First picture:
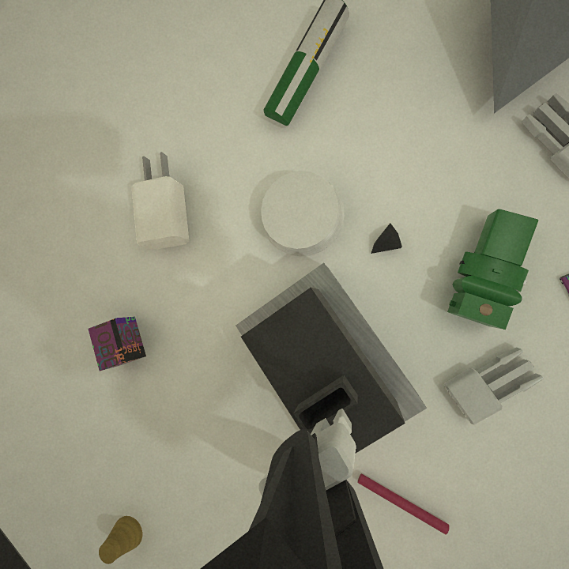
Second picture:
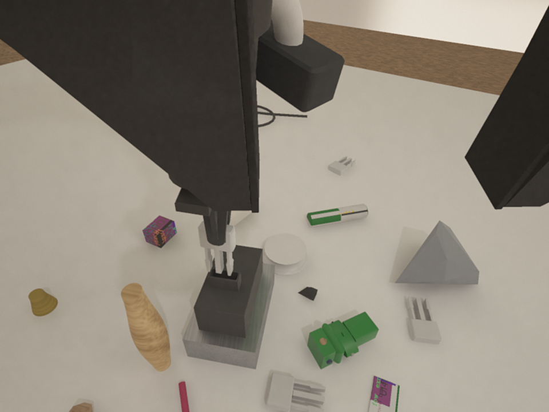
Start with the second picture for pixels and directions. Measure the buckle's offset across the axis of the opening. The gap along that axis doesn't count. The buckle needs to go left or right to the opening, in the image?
Right

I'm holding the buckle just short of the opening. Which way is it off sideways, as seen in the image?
Left.

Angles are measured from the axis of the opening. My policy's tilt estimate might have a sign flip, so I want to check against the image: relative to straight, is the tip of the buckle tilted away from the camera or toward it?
The tip is tilted toward the camera.

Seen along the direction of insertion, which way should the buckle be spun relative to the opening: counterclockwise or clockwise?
It should be spun counterclockwise.

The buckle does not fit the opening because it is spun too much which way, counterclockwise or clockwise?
clockwise

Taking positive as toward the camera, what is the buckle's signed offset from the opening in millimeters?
+3 mm

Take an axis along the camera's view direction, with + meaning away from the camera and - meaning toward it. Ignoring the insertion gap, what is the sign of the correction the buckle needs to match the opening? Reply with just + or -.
+

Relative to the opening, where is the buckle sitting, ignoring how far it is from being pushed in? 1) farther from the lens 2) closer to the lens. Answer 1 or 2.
2

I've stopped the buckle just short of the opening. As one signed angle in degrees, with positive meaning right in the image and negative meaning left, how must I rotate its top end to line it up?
-2°

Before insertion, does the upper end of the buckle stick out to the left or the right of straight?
right

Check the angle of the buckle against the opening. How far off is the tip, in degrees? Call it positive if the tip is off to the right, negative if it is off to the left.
-2°

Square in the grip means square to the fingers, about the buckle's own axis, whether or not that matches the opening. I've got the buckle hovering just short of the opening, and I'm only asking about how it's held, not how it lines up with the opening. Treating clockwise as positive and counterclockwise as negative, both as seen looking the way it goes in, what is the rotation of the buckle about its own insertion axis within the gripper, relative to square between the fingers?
6°

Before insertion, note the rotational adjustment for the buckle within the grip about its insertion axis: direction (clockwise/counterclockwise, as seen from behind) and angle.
Counterclockwise, 6°

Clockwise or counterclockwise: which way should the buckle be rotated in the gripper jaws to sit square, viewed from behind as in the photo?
Counterclockwise
